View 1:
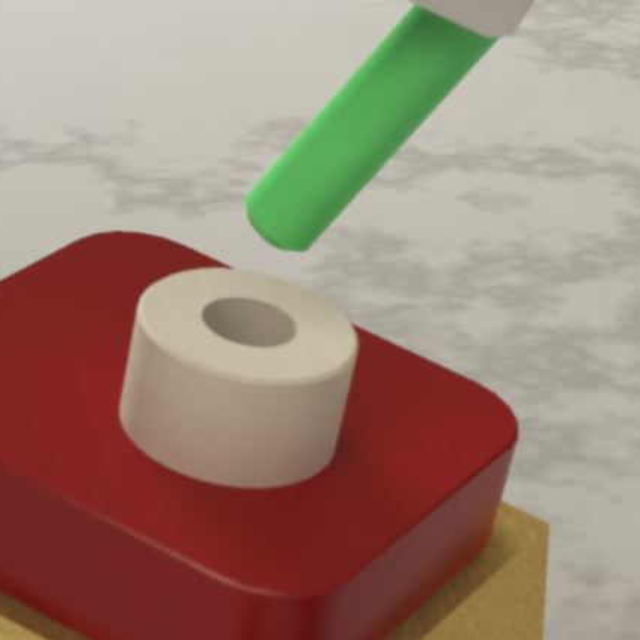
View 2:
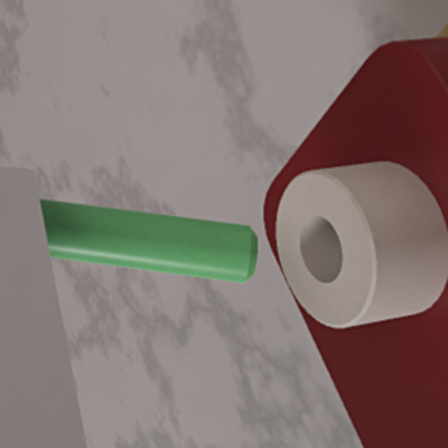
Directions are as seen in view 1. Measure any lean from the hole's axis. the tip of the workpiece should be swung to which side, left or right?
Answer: right
